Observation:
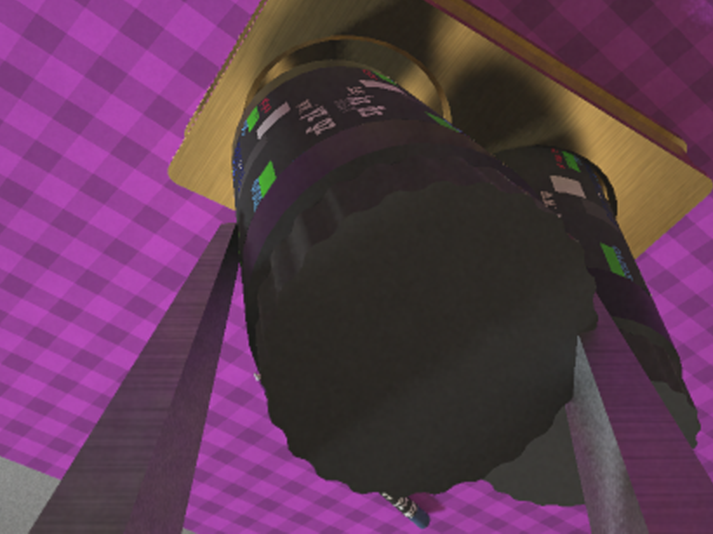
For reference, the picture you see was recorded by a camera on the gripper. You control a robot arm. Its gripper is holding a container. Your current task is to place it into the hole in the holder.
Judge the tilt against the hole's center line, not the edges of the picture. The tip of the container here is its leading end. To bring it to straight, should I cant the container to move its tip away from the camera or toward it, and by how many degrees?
Tip toward the camera, 19°
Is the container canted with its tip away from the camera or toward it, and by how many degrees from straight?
Tip away from the camera, 19°
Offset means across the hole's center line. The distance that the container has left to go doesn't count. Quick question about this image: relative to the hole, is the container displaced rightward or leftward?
It's displaced leftward.
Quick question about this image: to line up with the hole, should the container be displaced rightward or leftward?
It should be displaced rightward.
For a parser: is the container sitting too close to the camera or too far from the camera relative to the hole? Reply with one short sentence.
It is too far from the camera.
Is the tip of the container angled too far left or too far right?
Too far left
